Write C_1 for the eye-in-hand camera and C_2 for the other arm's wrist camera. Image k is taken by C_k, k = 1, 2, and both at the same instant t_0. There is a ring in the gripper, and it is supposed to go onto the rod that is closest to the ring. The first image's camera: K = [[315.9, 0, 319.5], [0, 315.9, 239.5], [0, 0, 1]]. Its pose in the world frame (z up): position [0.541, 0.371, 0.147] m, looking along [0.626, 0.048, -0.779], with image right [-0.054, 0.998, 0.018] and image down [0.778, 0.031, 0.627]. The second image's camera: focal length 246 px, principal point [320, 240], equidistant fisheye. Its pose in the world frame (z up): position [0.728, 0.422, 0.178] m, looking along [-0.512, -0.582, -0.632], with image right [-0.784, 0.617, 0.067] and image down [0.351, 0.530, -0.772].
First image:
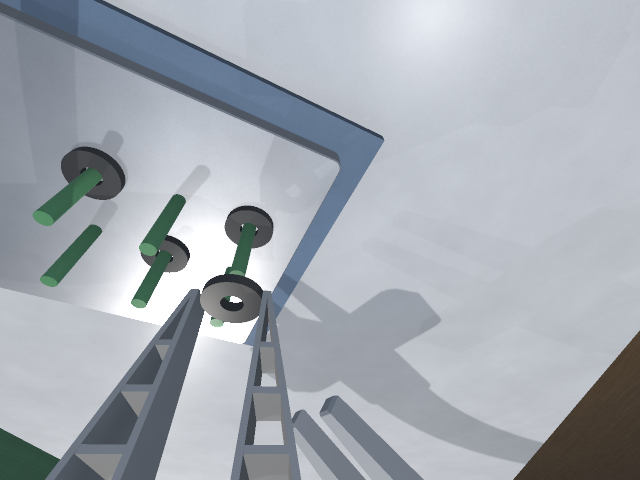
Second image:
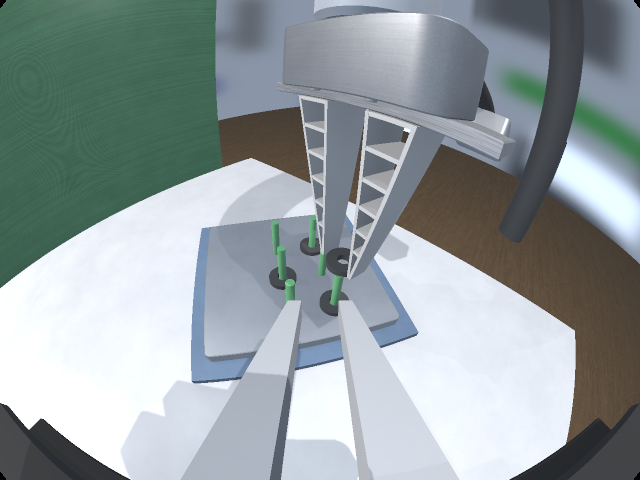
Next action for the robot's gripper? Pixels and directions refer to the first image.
It's lined up and straight, so slide it straight on.
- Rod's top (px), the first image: [237, 275]
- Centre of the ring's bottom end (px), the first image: [234, 294]
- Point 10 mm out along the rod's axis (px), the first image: [232, 294]
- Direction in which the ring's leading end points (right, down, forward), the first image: [-0.01, -0.62, 0.78]
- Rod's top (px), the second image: [339, 274]
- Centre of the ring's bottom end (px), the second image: [342, 264]
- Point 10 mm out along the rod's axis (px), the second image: [341, 264]
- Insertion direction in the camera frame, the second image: [-0.07, 0.77, 0.63]
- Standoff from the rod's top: 10.7 mm
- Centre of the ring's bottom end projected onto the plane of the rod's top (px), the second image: [340, 274]
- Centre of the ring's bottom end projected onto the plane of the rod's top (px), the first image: [239, 275]
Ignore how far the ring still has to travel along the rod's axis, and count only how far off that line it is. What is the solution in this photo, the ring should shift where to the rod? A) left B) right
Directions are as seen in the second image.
A
